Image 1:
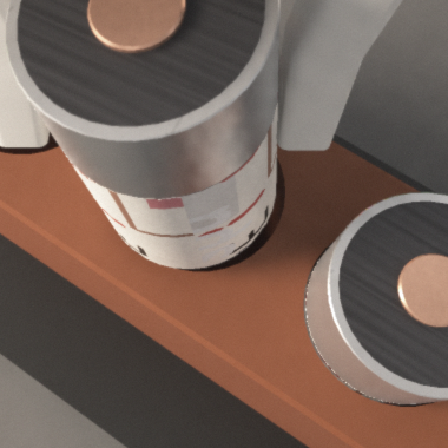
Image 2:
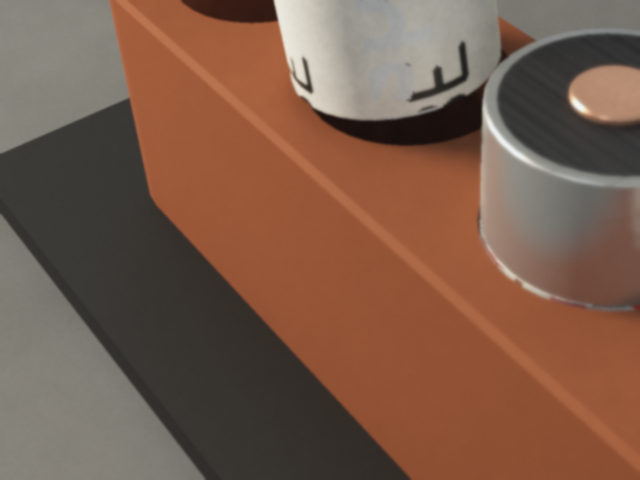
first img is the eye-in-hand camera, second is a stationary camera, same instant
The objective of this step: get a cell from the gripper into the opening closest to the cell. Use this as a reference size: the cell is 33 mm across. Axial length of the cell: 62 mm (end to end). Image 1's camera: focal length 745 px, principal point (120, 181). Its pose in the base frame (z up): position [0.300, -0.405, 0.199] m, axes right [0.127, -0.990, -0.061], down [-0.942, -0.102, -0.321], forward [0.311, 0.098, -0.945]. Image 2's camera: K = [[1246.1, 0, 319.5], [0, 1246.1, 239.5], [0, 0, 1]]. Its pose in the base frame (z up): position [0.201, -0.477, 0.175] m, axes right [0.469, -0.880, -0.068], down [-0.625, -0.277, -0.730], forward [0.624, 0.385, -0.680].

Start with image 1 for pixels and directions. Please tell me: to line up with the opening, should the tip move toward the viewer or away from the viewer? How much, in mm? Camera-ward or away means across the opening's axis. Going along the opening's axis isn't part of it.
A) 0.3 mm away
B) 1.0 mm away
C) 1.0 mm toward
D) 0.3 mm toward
B

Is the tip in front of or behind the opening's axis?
In front

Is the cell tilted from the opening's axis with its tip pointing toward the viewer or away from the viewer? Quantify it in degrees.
Toward, 1°

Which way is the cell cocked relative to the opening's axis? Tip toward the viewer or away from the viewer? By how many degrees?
Toward, 1°
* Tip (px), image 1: (189, 186)
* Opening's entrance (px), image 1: (199, 187)
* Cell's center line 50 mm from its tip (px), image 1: (151, 57)
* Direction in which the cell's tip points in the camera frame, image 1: [0.19, 0.34, 0.92]
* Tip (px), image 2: (395, 62)
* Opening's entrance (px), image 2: (410, 79)
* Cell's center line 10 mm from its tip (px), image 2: (386, 6)
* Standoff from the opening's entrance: 3.4 mm
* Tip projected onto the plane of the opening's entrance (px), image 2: (396, 79)
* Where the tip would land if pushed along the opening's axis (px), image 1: (188, 191)

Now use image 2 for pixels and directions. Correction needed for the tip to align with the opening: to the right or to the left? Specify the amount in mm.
Right, 2.2 mm
